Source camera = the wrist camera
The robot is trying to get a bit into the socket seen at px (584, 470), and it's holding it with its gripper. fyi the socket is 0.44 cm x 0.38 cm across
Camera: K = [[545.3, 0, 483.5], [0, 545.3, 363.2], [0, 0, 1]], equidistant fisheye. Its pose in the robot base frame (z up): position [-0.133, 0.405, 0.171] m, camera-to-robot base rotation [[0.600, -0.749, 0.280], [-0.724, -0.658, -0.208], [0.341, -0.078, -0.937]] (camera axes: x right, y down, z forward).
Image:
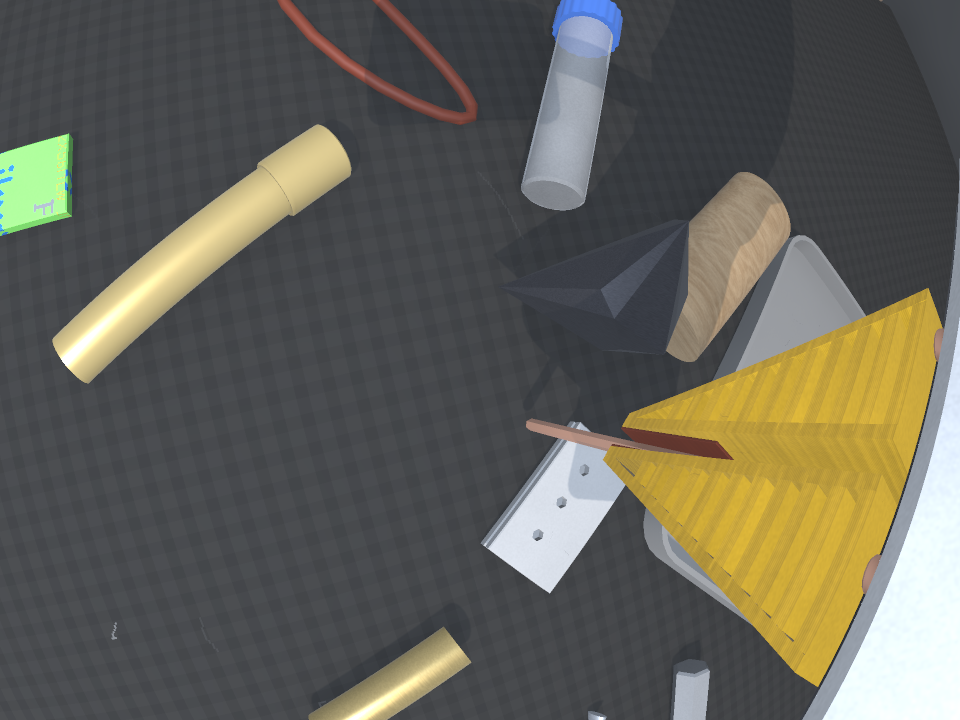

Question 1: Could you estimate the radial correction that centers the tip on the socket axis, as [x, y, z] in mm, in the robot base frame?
[1.1, -26.9, 0.0]
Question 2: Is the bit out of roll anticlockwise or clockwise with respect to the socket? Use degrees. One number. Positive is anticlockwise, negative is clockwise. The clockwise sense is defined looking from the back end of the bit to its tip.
+4
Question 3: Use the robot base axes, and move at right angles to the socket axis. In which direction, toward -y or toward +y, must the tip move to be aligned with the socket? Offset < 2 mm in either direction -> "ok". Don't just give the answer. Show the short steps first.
Move toward the bottom of the picture ≈ 12.9 mm, along [-0.86, -0.51, 0.00]
Move further from the camera ≈ 23.6 mm, along [0.51, -0.86, 0.00]
y: 12.9 × -0.51 + 23.6 × -0.86 = -26.9 mm
So: -y
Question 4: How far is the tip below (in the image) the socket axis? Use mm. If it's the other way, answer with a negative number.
-12.9
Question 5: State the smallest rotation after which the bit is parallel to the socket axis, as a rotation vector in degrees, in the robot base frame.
[-5, 3, 0]
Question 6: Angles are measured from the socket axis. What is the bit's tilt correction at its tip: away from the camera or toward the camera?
The tip needs 3° away from the camera.
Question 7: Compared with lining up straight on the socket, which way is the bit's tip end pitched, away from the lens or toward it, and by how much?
Toward the lens, 3°
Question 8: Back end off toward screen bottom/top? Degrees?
Toward screen bottom, 5°
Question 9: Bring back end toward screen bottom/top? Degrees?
Toward screen top, 5°
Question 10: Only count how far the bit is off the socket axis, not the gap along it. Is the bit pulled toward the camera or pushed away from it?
pulled
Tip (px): (530, 424)
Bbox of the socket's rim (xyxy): [579, 464, 589, 476]
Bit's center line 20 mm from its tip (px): (561, 432)
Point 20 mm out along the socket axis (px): (616, 476)
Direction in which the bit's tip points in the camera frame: [-0.38, -0.02, 0.93]
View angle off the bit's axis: 28°
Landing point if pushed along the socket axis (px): (528, 424)
